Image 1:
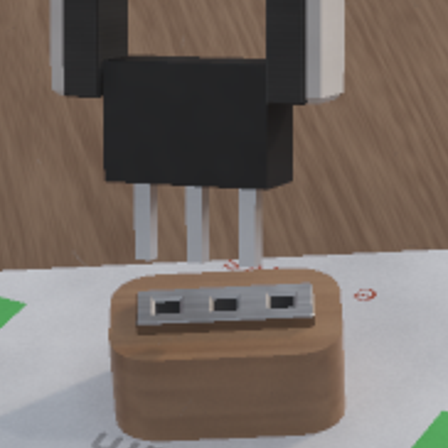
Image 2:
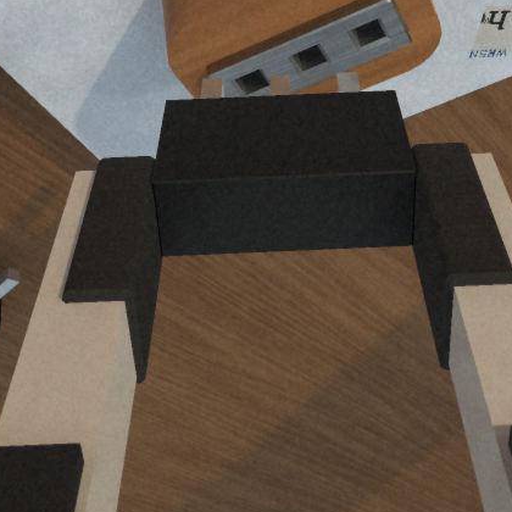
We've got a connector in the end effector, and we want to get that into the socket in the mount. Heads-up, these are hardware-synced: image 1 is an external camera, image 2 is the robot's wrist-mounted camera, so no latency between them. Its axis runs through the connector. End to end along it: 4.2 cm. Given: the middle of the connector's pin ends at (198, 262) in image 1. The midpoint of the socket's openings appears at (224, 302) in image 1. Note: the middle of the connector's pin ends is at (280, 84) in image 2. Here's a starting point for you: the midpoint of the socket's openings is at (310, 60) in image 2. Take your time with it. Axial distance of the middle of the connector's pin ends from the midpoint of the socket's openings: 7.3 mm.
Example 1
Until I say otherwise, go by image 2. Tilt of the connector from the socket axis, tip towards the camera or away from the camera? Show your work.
If it were straight, the connector would be seen about 48° from end-on
It's seen about 26° from end-on
Its rear end leans 48 - 26 = 22° towards the camera, so its tip points away from the camera
So: away
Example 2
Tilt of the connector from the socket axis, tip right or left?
right
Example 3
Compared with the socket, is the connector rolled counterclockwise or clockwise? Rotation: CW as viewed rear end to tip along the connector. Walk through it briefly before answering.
Across its tip, its midline runs from (203, 87) to (356, 81)
Matched to the socket, that would run from (212, 115) to (350, 52)
So it's rolled about 24° clockwise
So: clockwise
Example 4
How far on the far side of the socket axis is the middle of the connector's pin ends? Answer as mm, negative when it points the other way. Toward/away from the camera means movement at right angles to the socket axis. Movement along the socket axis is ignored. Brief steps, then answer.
Image 2: tip at (280, 84), socket at (310, 60)
Image 1: tip at (198, 262), socket at (224, 302)
Let g be the gap along the axis, d the offset away from image 2's camera, and s the offset to the right in image 2
s ≈ -6.3 mm
In image 2 it looks 2.9 mm out along the axis: 0.73 g + 0.69 d + 0.02 s = 2.9
In image 1 it looks 8.8 mm out along the axis: 0.85 g - 0.51 d - 0.16 s = 8.8
Solving: g = 7.2 mm, d = -3.2 mm
So: -3.2
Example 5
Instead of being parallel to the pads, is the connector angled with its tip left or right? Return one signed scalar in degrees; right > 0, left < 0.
0
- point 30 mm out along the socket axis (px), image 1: (217, 177)
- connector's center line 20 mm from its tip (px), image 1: (197, 167)
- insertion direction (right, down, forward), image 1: [0.09, 0.82, 0.57]
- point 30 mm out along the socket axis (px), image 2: (338, 188)
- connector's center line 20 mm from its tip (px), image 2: (282, 138)
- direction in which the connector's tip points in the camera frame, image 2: [-0.02, -0.53, 0.85]
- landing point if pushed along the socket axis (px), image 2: (274, 55)
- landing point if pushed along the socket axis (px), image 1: (199, 291)
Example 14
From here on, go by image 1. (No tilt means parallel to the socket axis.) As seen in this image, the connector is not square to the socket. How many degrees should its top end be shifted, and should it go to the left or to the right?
3 degrees, to the left
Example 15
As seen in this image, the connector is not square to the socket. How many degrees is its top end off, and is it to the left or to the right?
3 degrees, to the right
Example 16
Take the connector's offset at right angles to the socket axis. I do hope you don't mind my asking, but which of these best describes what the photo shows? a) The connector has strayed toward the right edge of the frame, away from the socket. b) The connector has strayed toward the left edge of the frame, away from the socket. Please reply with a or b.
b
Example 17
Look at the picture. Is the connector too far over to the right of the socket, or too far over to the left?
left
